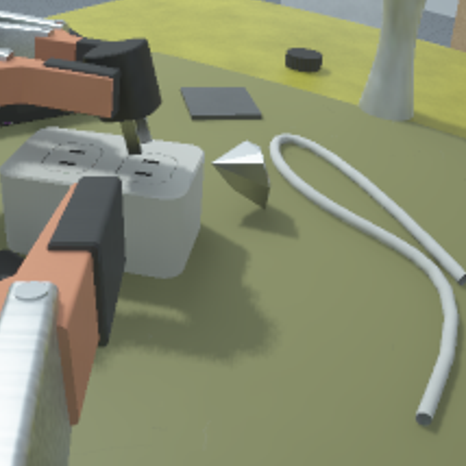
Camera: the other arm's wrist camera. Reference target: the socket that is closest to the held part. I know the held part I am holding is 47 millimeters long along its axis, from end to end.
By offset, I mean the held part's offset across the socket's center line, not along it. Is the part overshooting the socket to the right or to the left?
left

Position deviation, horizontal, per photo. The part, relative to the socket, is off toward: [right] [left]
Left

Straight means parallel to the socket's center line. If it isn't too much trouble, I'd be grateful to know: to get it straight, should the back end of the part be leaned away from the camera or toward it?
Toward

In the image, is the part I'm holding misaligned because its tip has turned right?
Yes

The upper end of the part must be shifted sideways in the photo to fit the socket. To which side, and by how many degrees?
Right, 14.1°

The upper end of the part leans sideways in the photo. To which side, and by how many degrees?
Left, 14.1°
